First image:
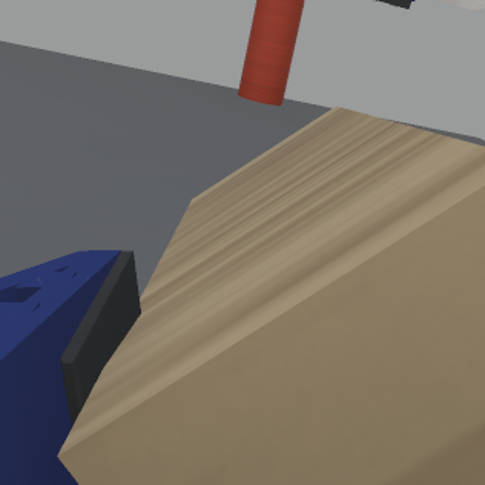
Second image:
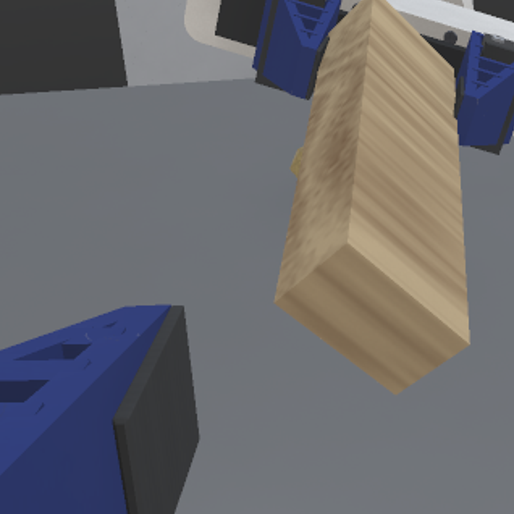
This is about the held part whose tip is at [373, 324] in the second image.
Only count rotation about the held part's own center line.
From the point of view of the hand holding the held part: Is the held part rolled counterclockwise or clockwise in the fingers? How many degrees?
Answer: 31° counterclockwise
